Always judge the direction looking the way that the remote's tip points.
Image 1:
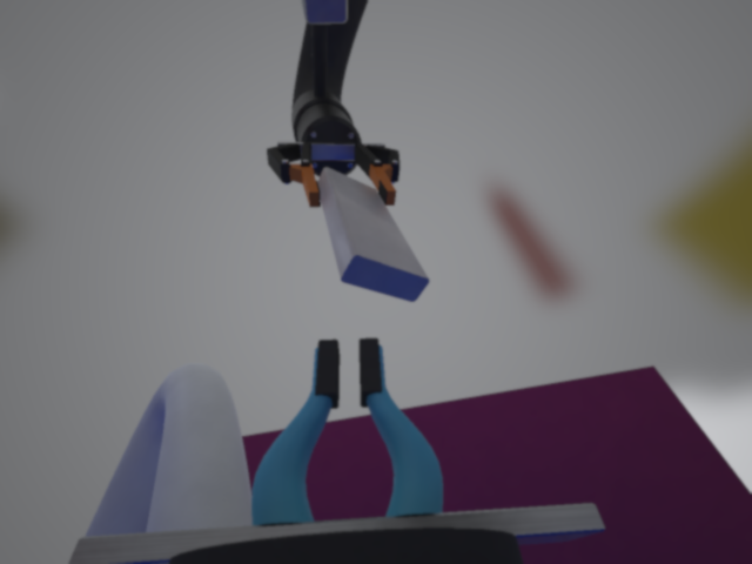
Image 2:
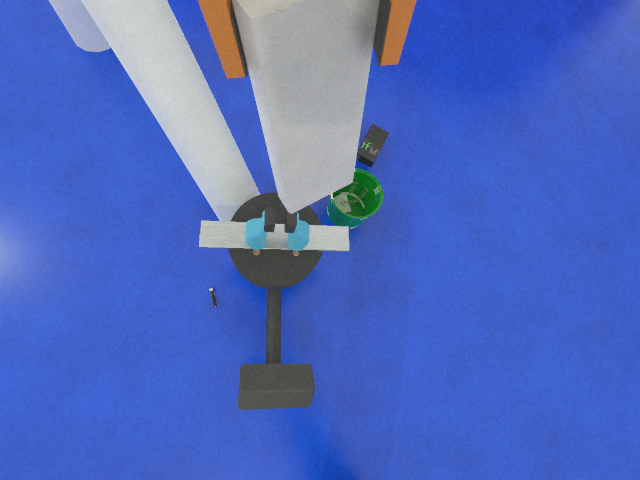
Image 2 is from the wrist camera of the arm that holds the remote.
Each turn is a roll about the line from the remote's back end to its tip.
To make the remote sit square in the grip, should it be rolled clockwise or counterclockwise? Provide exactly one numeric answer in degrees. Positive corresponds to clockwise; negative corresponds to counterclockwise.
24
